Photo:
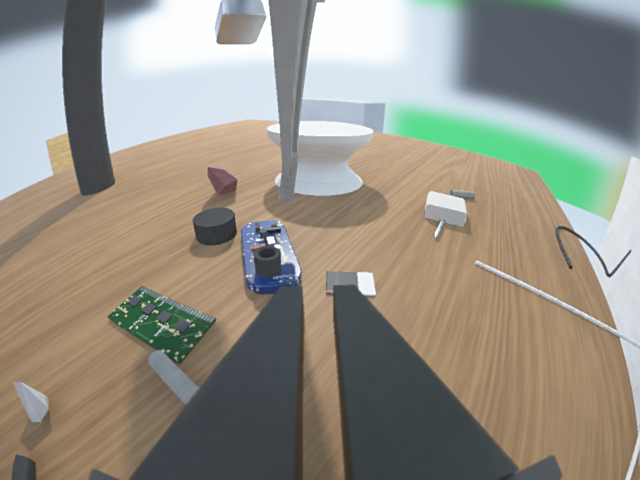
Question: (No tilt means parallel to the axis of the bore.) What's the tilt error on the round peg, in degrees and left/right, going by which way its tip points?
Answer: 6° left

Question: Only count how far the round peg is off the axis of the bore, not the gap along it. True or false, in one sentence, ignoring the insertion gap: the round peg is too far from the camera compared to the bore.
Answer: True, it is too far from the camera.

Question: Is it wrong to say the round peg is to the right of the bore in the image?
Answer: No

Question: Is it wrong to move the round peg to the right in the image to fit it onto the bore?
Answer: Yes

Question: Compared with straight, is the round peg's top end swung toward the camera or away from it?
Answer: The top end is swung toward the camera.
